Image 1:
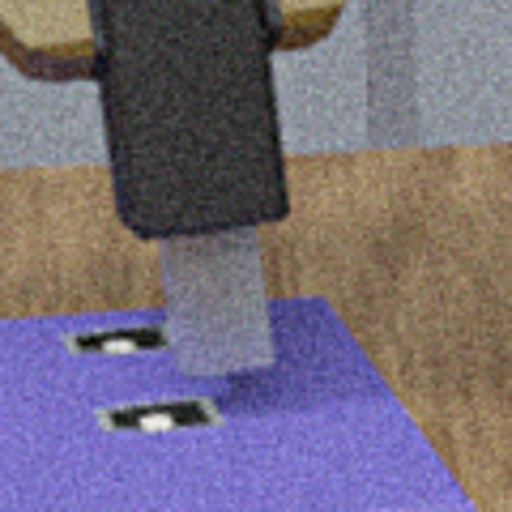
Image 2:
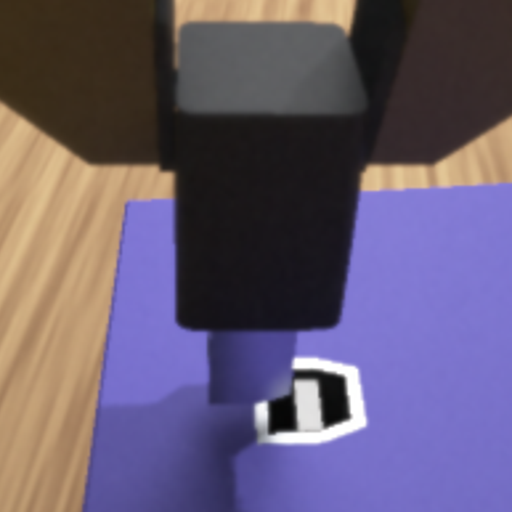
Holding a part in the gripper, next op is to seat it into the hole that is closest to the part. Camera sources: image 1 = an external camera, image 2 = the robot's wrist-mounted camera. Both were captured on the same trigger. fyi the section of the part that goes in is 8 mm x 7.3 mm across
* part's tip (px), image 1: (223,366)
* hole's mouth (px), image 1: (158,416)
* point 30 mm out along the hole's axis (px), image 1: (132,48)
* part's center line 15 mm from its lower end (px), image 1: (198,183)
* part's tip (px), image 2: (247,372)
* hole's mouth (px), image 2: (308,399)
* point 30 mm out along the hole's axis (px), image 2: (315,122)
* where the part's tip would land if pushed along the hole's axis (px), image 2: (248,400)
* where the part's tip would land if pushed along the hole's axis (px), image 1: (226,411)

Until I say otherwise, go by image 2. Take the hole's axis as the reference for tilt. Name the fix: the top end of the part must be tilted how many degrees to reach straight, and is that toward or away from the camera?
3 degrees away from the camera

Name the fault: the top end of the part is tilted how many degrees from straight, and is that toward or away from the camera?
3 degrees toward the camera

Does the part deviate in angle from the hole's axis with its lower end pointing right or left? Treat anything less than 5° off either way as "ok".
ok

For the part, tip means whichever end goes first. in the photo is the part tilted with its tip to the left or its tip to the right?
left

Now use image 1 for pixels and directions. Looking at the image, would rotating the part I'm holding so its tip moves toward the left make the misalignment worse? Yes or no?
No

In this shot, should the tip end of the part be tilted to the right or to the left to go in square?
It should be tilted to the left.
